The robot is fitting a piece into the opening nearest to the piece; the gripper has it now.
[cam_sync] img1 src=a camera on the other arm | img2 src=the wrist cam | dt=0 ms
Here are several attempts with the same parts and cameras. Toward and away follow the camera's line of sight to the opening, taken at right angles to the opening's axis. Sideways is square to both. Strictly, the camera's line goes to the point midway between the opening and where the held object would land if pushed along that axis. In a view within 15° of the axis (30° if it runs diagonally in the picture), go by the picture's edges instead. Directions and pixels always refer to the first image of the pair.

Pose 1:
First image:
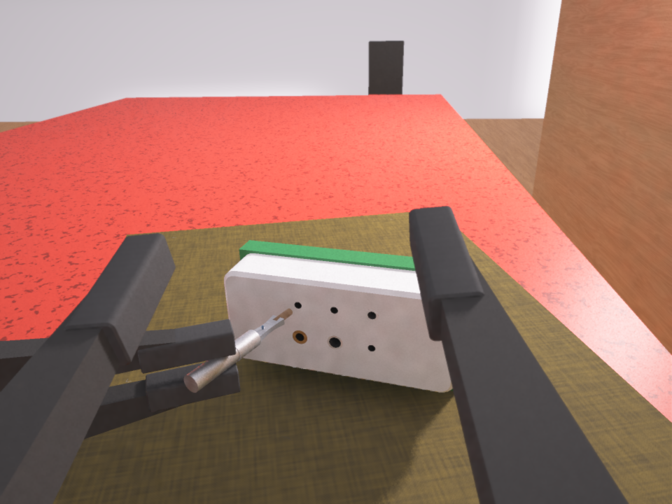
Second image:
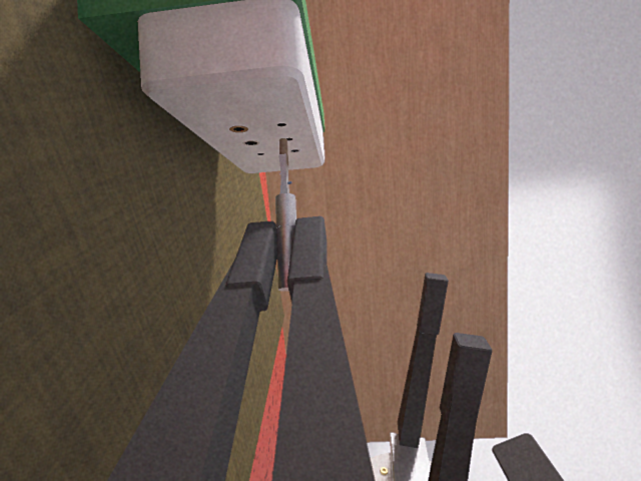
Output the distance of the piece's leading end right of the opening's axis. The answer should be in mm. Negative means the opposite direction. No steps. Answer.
-1
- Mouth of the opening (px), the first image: [298, 305]

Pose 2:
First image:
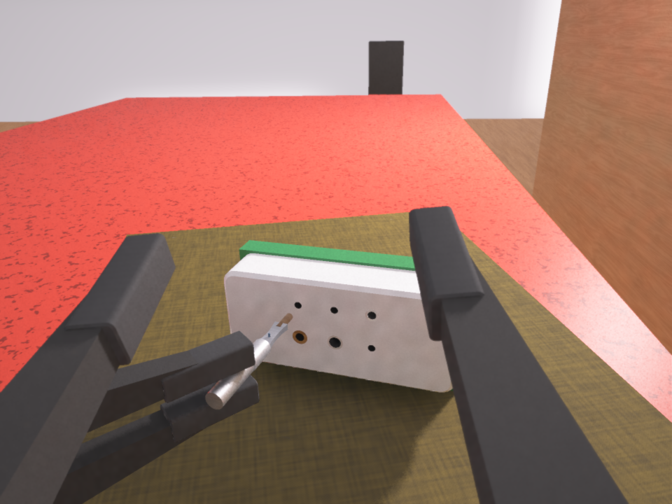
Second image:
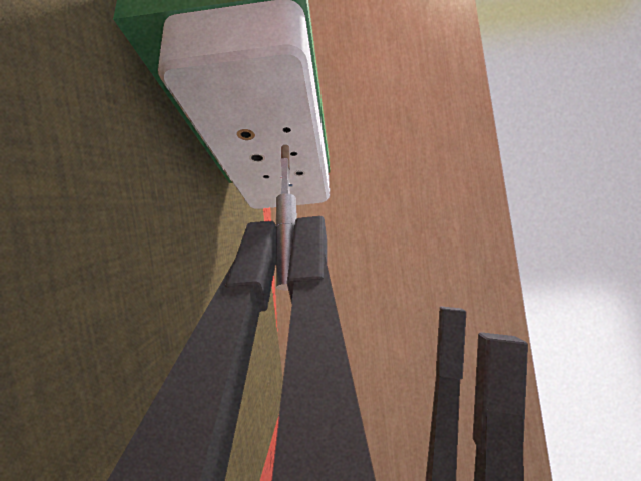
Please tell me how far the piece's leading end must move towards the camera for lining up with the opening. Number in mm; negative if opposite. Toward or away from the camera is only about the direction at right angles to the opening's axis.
1
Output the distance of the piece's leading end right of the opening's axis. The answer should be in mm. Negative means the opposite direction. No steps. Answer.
0
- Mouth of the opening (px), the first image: [298, 305]
